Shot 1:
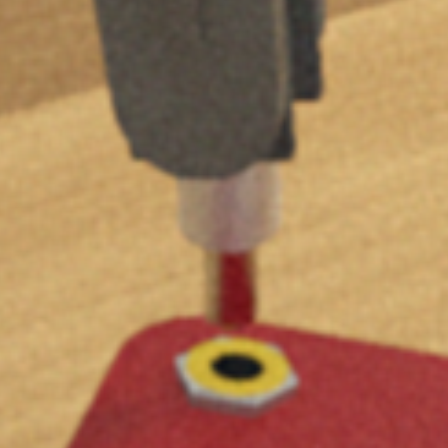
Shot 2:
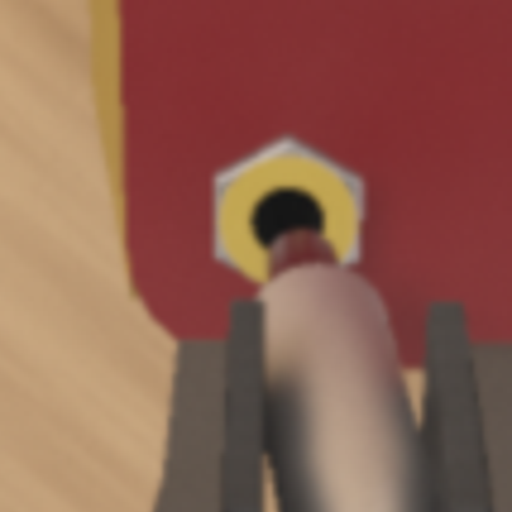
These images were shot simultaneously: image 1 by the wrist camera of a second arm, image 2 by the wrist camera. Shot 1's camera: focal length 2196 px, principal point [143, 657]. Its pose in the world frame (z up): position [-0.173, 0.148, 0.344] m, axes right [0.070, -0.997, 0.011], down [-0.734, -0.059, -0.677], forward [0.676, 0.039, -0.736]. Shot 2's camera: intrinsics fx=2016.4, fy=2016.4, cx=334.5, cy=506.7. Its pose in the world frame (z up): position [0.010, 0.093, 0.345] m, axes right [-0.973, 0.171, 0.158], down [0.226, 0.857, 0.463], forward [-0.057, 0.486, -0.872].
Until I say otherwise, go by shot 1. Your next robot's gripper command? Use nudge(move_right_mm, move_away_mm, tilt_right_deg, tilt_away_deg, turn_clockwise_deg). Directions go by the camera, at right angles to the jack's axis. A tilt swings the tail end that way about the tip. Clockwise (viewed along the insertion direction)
nudge(0.9, 0.8, 5, 4, 0)
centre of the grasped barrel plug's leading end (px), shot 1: [232, 318]
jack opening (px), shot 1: [237, 367]
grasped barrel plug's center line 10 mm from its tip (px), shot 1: [229, 232]
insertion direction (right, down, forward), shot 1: [-0.05, 0.76, 0.64]
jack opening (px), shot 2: [287, 222]
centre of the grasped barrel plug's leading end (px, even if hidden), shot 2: [300, 259]
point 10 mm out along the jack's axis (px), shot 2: [288, 269]
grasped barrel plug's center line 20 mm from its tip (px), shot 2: [331, 390]
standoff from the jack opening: 6.1 mm
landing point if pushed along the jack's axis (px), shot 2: [299, 231]
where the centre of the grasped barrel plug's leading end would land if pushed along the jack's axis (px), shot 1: [228, 370]
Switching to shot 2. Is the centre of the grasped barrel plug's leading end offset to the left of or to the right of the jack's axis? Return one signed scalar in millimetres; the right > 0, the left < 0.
0.9
